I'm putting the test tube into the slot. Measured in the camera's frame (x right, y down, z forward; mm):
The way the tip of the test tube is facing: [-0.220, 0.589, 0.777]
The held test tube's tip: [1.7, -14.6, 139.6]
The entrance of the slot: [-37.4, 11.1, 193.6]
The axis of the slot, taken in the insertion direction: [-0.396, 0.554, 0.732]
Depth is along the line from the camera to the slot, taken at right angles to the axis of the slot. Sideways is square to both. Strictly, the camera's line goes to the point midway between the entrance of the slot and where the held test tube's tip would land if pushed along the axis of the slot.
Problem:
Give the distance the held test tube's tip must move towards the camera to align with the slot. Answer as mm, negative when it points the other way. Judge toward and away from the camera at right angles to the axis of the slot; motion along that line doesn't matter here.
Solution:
-7.2
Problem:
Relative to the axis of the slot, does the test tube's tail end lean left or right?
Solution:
left
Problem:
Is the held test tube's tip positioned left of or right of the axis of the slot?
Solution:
right
